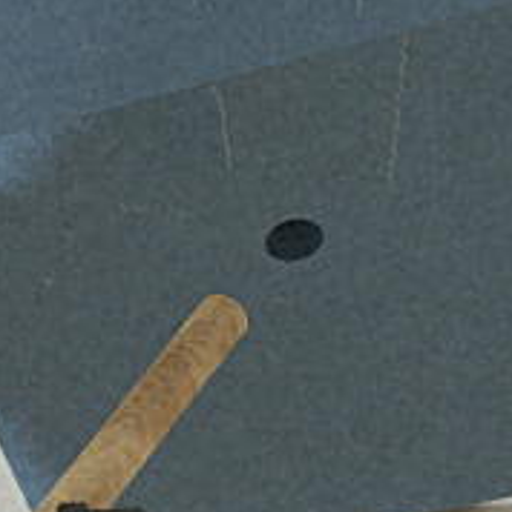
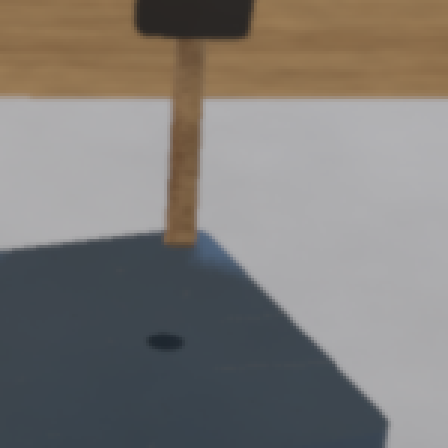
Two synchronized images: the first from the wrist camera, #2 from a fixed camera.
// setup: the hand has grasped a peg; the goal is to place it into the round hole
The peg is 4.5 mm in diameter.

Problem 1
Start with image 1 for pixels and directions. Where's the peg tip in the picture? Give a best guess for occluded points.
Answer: [225, 314]

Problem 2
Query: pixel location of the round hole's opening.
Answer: [294, 240]

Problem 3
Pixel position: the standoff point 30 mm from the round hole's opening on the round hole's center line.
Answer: [344, 493]

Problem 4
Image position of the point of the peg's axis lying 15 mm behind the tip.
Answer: [143, 418]

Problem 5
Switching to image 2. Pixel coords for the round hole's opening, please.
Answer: [165, 342]

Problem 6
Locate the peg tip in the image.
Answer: [180, 245]

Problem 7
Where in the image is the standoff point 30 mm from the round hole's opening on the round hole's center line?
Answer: [180, 146]

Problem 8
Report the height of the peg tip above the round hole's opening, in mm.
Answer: 11.3

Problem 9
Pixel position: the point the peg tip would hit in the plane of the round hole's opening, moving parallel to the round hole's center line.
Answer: [174, 316]

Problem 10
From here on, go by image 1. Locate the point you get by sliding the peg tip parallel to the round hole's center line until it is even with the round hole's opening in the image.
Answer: [211, 226]

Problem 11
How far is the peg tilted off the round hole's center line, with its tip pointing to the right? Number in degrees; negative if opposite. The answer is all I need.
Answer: 31

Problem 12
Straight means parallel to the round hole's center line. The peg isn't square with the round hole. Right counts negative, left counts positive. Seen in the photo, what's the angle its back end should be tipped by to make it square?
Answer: -31°

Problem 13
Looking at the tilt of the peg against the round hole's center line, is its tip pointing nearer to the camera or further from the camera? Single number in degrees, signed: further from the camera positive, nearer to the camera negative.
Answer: 12

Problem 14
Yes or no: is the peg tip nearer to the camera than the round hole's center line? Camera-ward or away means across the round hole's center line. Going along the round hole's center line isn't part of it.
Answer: Yes
